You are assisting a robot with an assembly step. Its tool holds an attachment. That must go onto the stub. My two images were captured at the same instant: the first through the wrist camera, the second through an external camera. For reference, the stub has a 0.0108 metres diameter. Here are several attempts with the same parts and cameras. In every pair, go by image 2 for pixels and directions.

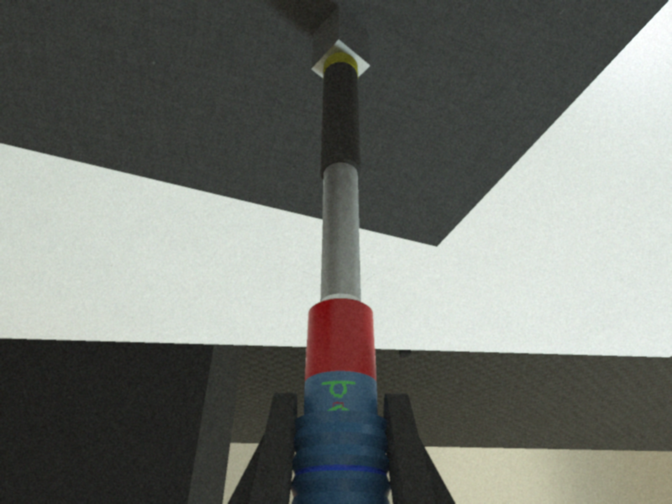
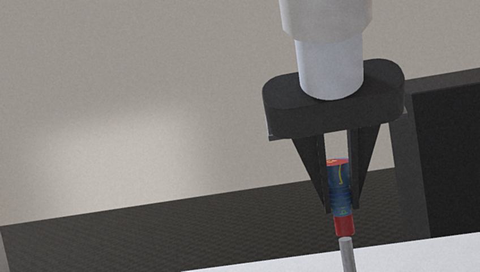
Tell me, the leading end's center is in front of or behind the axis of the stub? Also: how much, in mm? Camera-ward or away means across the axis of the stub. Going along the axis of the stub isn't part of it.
In front, 10.1 mm
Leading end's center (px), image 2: [345, 233]
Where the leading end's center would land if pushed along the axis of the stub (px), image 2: [346, 242]

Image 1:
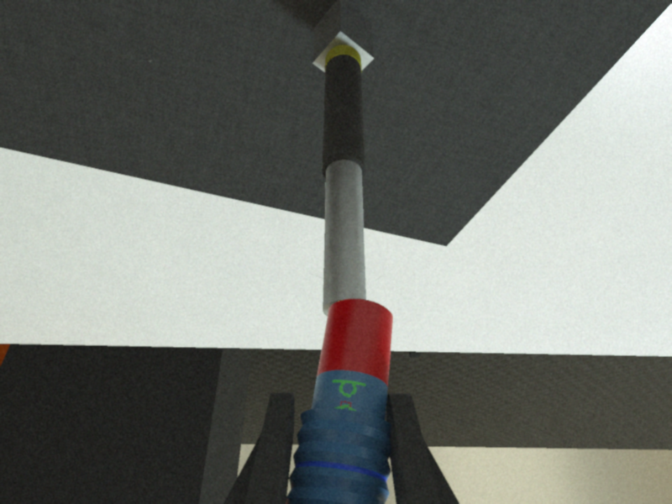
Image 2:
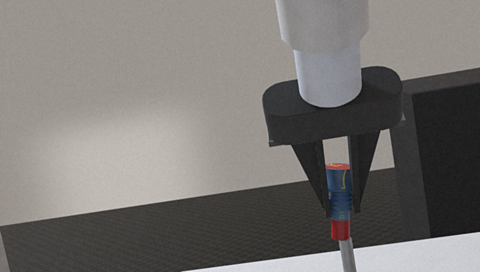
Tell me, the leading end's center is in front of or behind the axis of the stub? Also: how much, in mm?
In front, 4.2 mm
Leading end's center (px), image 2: [340, 237]
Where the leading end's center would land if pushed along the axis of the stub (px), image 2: [341, 241]

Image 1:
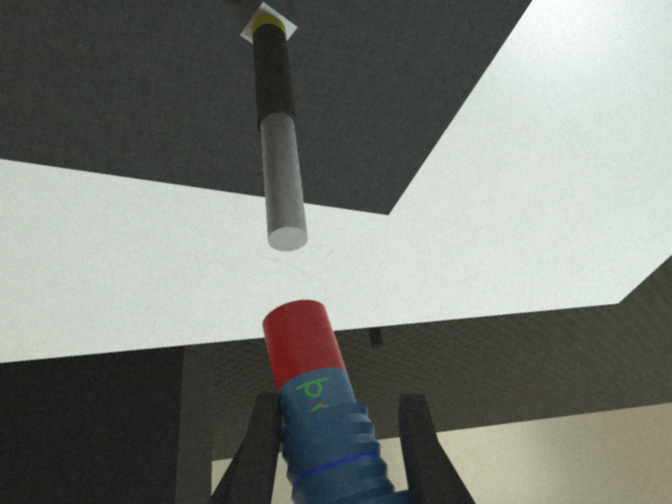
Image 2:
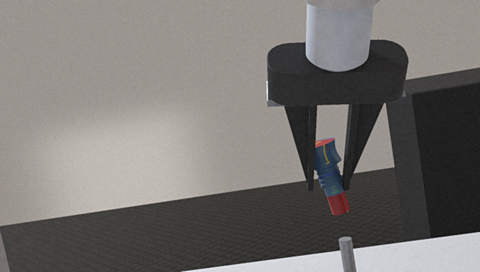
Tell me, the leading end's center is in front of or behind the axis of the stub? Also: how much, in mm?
In front, 2.9 mm
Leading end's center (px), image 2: [341, 211]
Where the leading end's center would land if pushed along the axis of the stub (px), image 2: [345, 240]

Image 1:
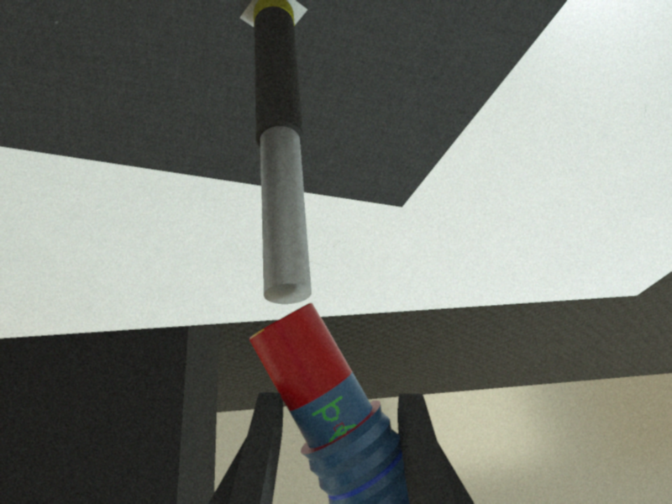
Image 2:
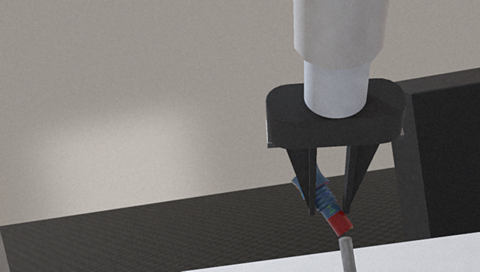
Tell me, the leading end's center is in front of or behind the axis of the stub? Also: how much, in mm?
In front, 2.2 mm
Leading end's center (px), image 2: [346, 231]
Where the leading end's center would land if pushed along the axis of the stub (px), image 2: [347, 239]
